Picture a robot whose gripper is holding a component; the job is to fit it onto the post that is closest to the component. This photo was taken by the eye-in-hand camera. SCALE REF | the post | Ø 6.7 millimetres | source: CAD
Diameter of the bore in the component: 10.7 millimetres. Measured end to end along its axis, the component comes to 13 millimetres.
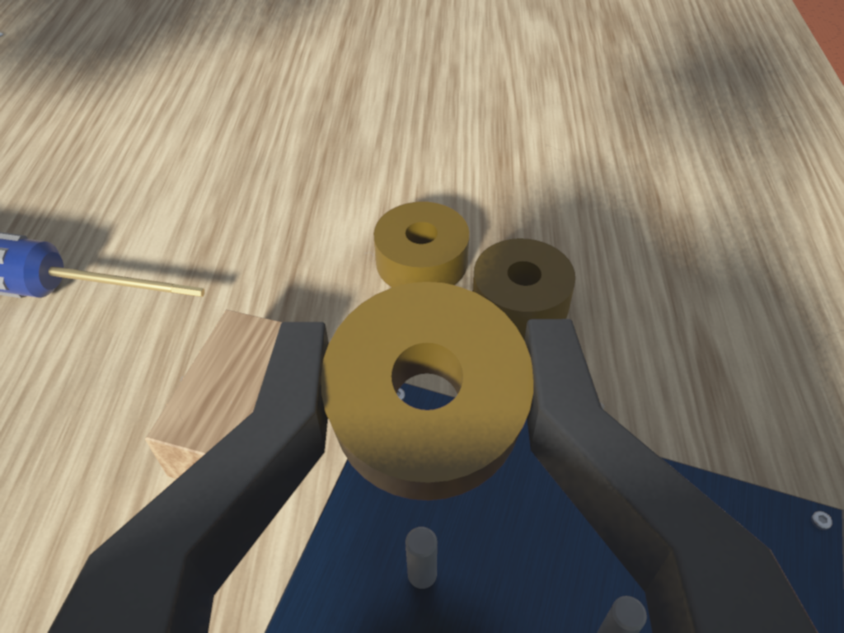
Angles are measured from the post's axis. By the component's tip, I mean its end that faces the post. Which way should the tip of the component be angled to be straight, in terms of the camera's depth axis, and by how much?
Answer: Toward the camera, 15°

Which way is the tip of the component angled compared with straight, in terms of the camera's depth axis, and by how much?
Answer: Away from the camera, 15°

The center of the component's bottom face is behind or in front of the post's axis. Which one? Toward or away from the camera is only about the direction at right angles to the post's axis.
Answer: Behind

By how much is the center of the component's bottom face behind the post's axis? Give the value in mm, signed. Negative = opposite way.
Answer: 4

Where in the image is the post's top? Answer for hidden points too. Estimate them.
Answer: (421, 541)

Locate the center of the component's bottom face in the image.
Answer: (427, 404)

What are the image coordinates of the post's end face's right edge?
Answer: (434, 540)

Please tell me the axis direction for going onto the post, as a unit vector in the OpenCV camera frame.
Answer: [0.01, 0.65, 0.76]

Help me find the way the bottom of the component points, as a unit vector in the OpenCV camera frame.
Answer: [0.00, 0.42, 0.91]

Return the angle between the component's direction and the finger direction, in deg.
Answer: 75°

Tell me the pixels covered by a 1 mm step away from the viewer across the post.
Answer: 4.6

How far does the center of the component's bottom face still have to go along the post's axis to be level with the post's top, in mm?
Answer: 46 mm
